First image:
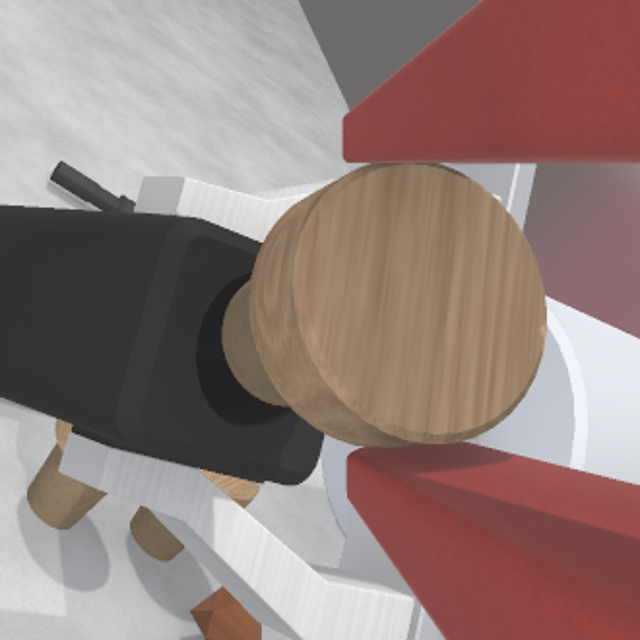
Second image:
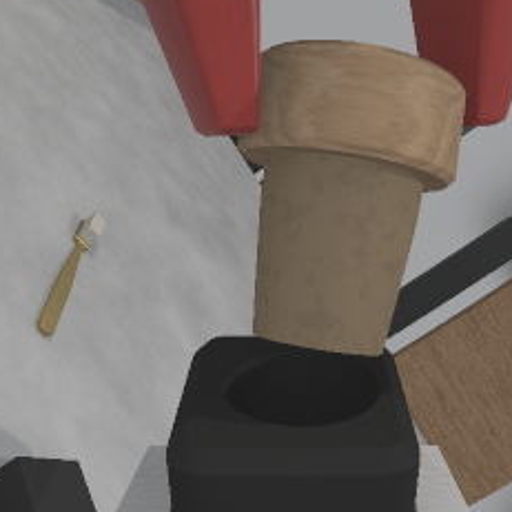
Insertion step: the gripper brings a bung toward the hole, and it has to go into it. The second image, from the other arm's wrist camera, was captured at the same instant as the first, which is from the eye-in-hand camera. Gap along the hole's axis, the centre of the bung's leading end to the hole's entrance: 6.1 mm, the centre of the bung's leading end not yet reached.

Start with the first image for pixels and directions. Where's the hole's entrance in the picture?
[259, 349]
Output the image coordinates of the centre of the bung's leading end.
[283, 338]
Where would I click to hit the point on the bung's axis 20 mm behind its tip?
[348, 318]
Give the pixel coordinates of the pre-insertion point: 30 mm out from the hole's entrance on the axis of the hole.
[412, 381]
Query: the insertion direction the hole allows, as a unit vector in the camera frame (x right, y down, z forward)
[-0.57, 0.03, 0.82]
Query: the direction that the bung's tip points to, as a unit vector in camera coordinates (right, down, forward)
[-0.32, 0.29, 0.90]
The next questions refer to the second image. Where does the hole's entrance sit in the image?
[302, 385]
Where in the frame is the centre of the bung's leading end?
[317, 343]
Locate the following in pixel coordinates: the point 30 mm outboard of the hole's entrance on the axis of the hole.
[303, 180]
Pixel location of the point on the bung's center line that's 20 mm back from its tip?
[339, 205]
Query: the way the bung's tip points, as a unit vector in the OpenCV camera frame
[-0.16, 0.99, 0.00]
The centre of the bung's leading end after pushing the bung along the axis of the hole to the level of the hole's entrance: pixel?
[316, 381]
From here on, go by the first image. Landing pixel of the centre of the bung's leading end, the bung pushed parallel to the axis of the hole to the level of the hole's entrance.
[256, 332]
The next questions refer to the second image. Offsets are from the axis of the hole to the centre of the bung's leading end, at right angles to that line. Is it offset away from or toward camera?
Away
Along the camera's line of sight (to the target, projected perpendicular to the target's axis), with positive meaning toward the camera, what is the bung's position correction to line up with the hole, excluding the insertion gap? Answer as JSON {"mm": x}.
{"mm": 1.4}
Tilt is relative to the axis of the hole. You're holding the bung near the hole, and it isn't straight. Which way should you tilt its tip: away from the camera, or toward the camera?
away
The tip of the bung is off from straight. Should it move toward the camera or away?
away
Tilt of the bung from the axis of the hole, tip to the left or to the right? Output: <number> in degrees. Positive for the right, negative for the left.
-9
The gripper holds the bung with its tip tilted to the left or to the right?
The tip is tilted to the left.
